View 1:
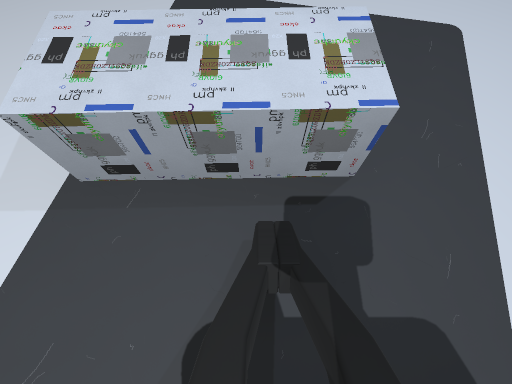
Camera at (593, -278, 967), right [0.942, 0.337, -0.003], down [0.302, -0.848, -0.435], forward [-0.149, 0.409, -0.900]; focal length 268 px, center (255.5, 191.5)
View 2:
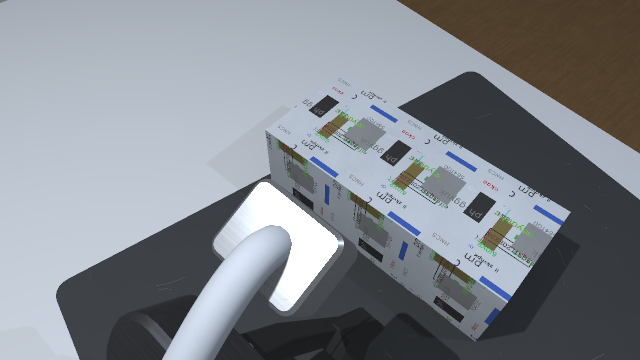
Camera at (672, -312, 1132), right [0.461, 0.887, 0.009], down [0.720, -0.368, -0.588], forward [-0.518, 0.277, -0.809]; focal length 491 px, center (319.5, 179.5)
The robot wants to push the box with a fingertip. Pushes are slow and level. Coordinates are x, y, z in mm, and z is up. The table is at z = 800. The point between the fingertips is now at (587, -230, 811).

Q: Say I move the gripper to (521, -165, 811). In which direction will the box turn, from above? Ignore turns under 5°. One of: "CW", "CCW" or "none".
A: none

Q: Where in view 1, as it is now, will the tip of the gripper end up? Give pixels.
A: (215, 123)

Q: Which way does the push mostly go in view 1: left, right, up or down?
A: up
